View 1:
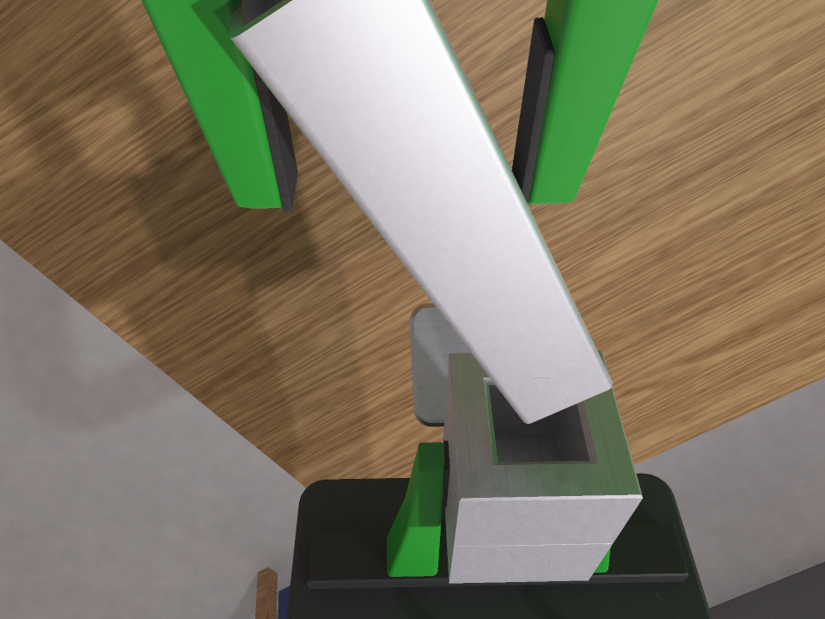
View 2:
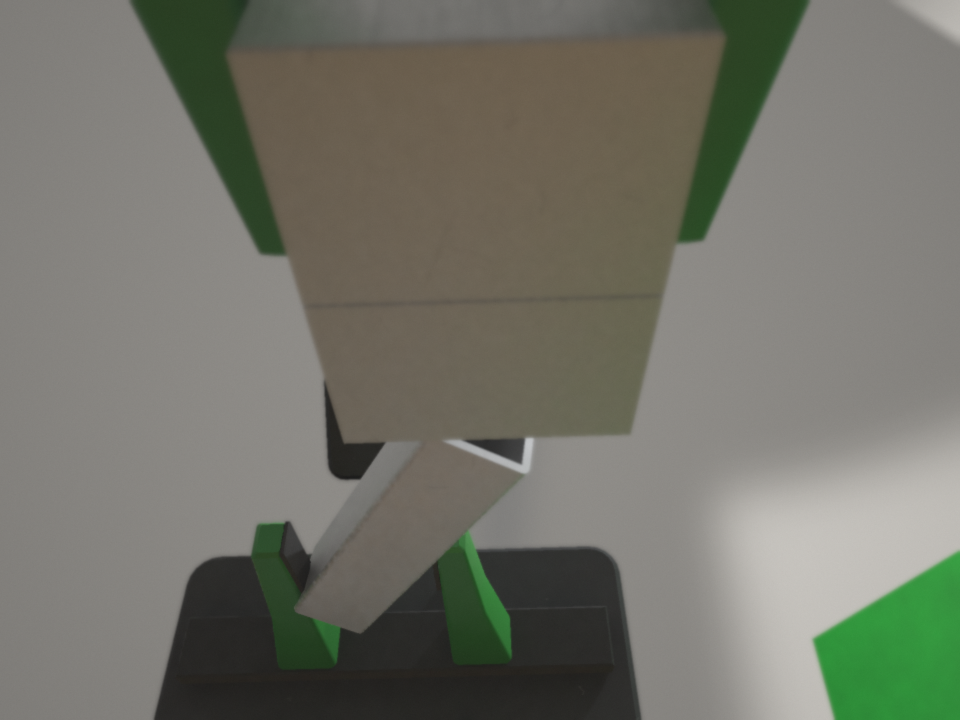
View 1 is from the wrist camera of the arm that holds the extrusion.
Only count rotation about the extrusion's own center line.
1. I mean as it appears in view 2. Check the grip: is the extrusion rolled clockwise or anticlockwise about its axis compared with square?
Clockwise
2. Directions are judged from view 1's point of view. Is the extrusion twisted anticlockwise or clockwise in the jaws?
Anticlockwise
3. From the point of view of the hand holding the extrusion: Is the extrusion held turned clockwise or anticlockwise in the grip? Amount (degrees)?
Anticlockwise, 11°
